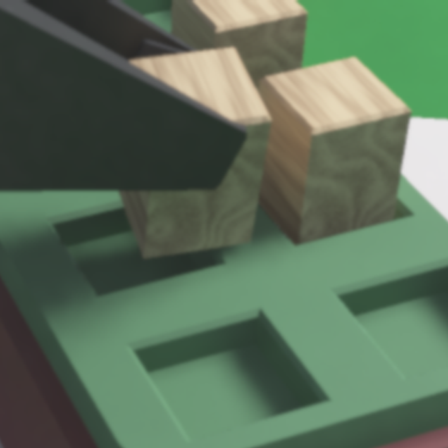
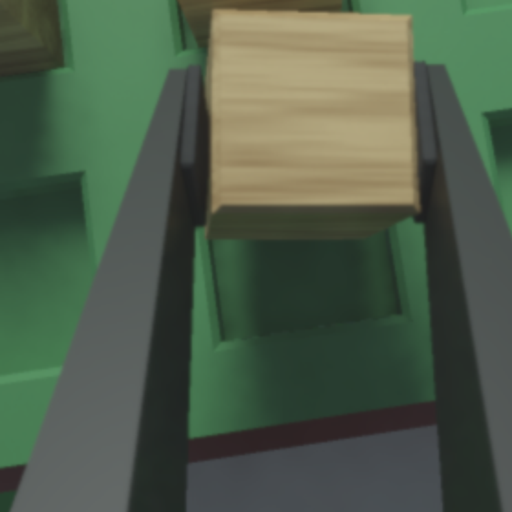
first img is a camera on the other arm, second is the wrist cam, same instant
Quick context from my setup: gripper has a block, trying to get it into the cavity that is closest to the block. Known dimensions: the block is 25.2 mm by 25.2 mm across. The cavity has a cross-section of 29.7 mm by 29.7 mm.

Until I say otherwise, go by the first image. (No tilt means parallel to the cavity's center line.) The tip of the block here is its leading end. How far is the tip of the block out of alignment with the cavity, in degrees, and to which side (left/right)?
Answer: 3 degrees, left
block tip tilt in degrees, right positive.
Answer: -3
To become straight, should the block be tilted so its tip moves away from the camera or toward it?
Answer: It should be tilted so its tip moves toward the camera.
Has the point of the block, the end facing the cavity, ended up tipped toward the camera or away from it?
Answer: Away from it
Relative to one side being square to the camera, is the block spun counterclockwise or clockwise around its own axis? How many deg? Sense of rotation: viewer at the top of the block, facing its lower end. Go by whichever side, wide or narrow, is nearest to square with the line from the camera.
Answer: counterclockwise, 21°
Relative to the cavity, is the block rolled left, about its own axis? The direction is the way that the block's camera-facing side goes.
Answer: yes
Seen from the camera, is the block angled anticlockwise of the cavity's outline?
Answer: No
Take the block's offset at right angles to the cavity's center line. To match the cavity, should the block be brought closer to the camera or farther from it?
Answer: Closer
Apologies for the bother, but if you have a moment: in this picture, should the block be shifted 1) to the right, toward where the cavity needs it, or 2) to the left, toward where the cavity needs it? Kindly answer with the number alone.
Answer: 2
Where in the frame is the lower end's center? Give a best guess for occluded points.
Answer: x=181, y=215
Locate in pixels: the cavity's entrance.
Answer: x=133, y=240
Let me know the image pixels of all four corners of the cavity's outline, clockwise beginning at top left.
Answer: x=51, y=219, x=166, y=192, x=219, y=261, x=98, y=293
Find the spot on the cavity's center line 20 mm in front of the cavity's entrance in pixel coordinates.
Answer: x=135, y=167
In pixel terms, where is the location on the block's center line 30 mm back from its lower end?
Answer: x=193, y=113
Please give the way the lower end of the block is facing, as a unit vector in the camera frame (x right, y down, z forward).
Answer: [-0.03, 0.63, 0.78]
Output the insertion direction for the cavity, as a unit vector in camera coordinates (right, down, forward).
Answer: [0.01, 0.72, 0.69]
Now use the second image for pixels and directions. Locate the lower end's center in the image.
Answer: x=284, y=161
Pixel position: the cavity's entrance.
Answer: x=298, y=237
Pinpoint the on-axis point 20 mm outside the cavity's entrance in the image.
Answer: x=296, y=226
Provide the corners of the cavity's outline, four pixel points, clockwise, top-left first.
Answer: x=196, y=161, x=374, y=135, x=403, y=315, x=220, y=342
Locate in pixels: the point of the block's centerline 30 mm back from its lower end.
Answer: x=309, y=121
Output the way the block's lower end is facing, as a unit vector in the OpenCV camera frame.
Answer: [-0.14, 0.17, 0.98]
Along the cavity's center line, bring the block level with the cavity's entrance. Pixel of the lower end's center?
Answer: x=284, y=164
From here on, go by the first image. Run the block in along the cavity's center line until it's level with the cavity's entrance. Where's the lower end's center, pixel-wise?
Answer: x=180, y=227
